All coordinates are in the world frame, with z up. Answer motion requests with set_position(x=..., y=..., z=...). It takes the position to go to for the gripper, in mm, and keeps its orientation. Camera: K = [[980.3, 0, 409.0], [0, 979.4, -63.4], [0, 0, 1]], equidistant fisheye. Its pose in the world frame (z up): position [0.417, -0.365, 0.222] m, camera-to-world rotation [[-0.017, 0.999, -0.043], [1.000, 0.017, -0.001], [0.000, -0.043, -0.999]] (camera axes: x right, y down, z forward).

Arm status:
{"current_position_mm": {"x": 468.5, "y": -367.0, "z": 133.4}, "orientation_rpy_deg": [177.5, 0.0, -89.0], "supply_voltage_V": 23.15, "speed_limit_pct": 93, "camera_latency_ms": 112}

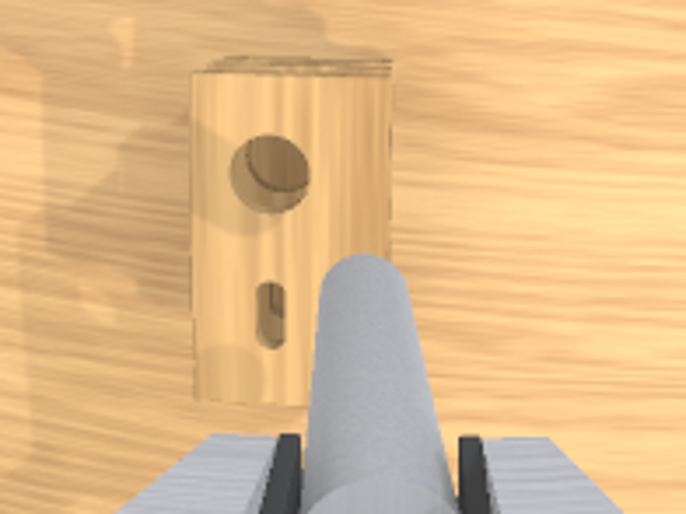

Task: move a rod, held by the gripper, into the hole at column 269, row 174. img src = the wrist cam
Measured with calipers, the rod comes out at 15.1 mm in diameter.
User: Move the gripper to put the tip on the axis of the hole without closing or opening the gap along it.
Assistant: set_position(x=452.1, y=-386.0, z=133.4)

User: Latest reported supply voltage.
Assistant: 23.15 V

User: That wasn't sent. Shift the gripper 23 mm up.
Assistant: set_position(x=468.5, y=-367.0, z=156.4)
